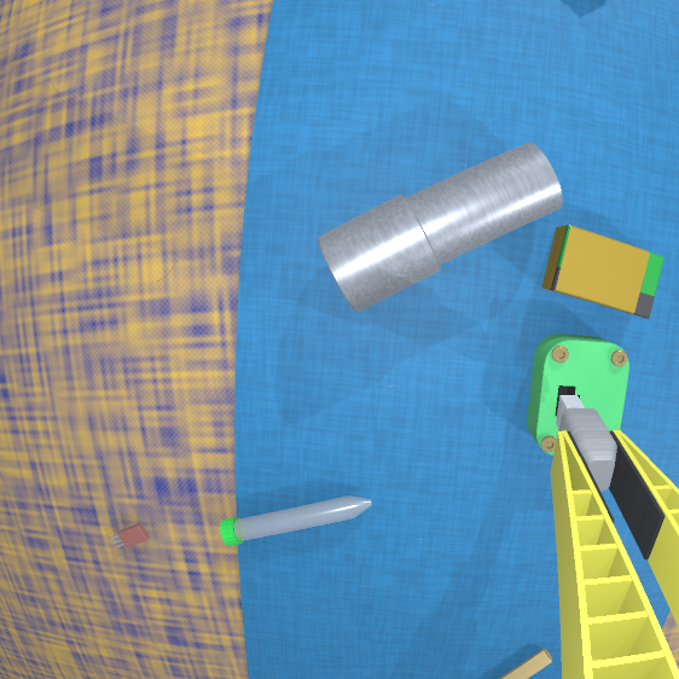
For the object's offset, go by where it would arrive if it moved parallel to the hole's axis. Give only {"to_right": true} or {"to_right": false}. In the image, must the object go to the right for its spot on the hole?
{"to_right": true}
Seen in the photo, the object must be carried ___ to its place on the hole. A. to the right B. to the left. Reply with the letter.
A
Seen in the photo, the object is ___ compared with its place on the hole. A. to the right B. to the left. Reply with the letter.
B
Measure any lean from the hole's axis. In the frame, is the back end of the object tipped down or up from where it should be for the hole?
down
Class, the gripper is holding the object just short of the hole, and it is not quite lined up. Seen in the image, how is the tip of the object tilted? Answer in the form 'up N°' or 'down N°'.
up 12°
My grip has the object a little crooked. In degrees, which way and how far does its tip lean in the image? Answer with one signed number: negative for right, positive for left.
-2°
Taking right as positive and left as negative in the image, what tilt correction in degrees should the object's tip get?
-2°
